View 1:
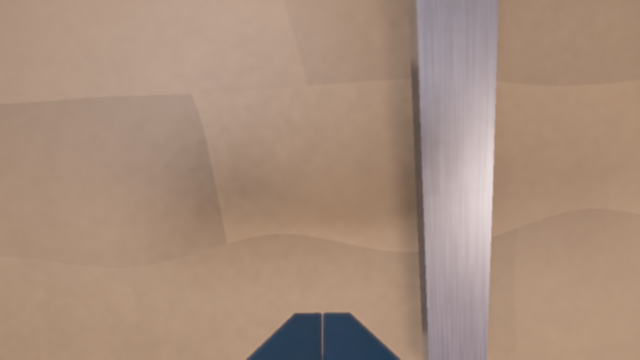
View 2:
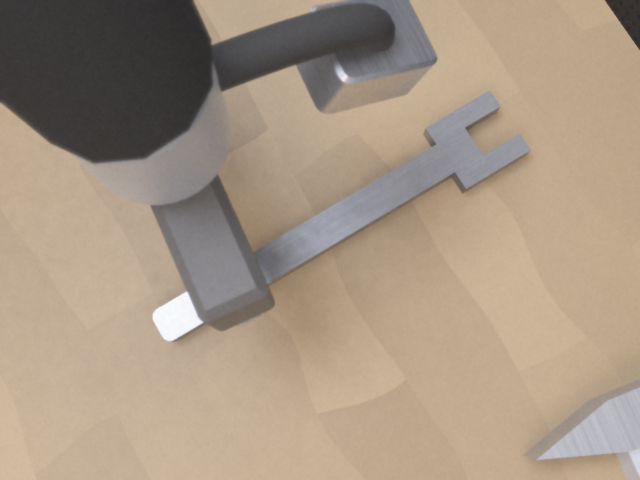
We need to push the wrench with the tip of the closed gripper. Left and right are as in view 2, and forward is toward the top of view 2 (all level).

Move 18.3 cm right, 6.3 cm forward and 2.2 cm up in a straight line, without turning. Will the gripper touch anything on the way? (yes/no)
no
